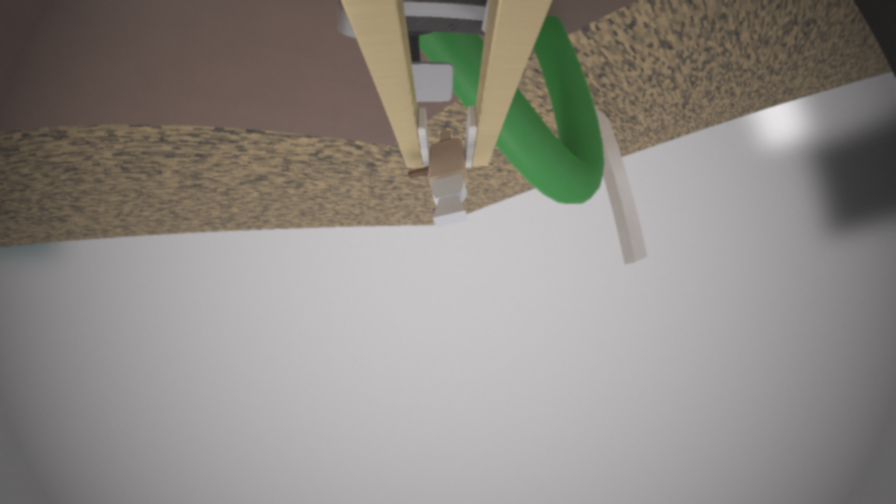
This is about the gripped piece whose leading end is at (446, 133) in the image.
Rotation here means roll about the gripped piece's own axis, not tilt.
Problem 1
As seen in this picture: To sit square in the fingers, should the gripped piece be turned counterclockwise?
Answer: No
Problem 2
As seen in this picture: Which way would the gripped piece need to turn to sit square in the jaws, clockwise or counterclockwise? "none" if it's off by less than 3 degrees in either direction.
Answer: Clockwise
